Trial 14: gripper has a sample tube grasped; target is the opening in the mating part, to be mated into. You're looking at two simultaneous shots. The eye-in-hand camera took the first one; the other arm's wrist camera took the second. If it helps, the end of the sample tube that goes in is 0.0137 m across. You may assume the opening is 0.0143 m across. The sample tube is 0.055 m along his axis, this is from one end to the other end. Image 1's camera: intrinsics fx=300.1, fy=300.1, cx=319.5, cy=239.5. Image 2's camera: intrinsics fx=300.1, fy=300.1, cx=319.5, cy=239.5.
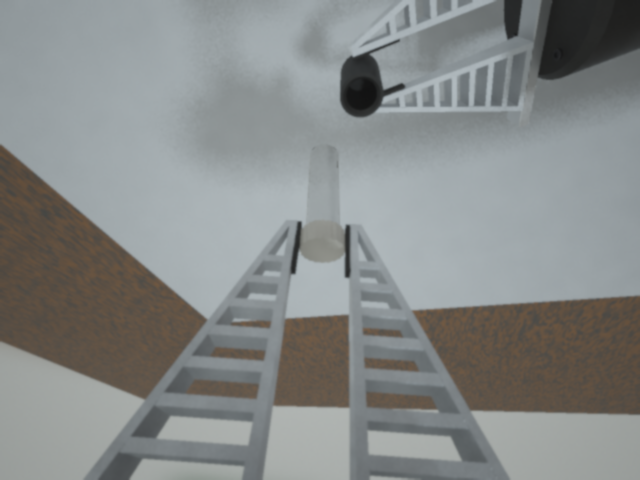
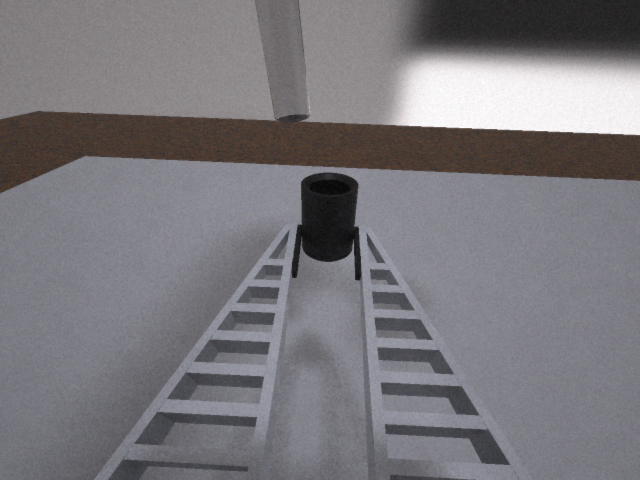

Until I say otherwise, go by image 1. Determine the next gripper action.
Swing the sample tube's back end 6° closer to the camera, pivoting on its tip. Shift the sample tube 17 mm right and 20 mm closer to the camera. Then push it straight in.

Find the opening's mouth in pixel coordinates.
x=361, y=96

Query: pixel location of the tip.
x=324, y=155

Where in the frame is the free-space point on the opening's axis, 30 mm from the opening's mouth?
x=364, y=128

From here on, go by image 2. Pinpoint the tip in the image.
x=292, y=118

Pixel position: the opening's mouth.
x=329, y=183

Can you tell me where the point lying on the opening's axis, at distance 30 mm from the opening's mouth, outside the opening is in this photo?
x=333, y=89

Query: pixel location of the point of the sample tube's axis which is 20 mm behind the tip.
x=284, y=57

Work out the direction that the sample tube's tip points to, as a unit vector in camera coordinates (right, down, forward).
[0.09, 0.82, 0.57]

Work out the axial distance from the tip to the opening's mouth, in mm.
16

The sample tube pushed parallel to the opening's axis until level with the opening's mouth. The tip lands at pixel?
x=294, y=160

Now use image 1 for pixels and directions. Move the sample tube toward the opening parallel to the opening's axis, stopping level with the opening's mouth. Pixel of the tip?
x=325, y=137

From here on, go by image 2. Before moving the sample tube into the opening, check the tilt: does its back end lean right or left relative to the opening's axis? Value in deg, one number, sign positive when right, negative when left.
-6

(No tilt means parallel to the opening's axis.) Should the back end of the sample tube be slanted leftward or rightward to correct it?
It should be slanted rightward.
